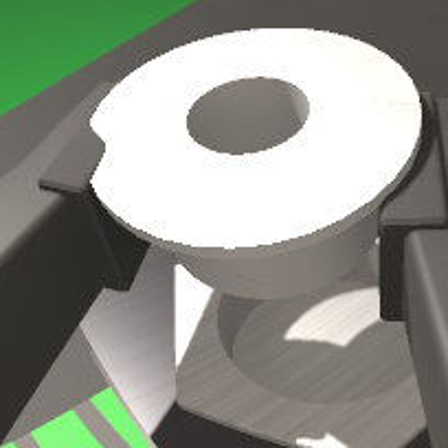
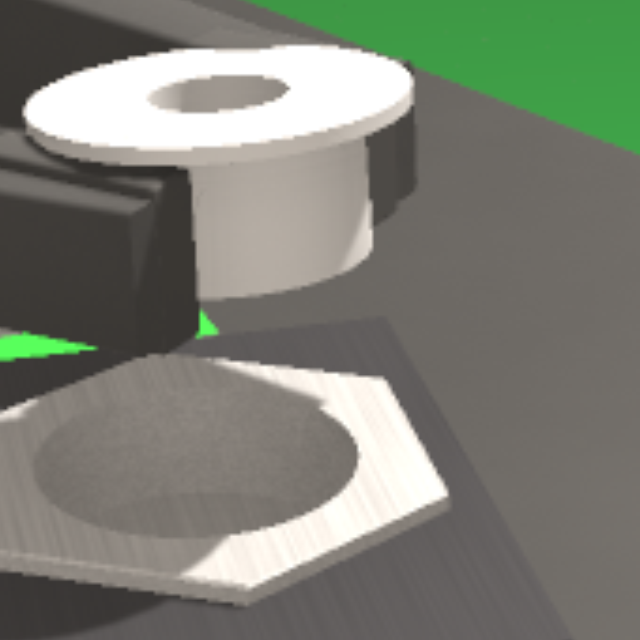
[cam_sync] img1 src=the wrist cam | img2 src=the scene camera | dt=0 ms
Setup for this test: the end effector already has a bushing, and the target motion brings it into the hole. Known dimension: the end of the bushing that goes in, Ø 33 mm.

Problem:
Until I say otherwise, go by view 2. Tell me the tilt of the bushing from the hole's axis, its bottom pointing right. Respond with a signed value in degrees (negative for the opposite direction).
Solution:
+2.4

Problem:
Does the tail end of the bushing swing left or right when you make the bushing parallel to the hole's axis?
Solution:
Right

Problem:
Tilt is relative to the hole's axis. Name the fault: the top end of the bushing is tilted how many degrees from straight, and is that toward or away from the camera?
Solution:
5.8 degrees away from the camera

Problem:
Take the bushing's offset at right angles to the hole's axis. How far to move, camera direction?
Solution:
4.6 mm toward the camera.

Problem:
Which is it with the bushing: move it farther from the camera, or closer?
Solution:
Move it closer to the camera, 4.6 mm.
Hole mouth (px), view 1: (328, 310)
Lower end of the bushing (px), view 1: (273, 209)
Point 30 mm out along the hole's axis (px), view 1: (314, 190)
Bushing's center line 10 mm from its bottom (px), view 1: (260, 163)
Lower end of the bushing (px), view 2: (231, 252)
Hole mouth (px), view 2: (196, 459)
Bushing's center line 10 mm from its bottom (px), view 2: (224, 170)
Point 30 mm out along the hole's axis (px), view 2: (185, 225)
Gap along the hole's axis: 24.4 mm
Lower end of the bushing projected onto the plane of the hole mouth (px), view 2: (238, 439)
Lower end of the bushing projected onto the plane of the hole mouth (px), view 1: (289, 302)

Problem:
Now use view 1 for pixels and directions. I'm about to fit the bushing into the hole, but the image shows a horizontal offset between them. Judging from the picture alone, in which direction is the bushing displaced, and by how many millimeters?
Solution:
Left, 6.3 mm.

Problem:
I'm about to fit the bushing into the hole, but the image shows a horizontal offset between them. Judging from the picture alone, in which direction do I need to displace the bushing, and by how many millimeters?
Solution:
Right, 6.3 mm.
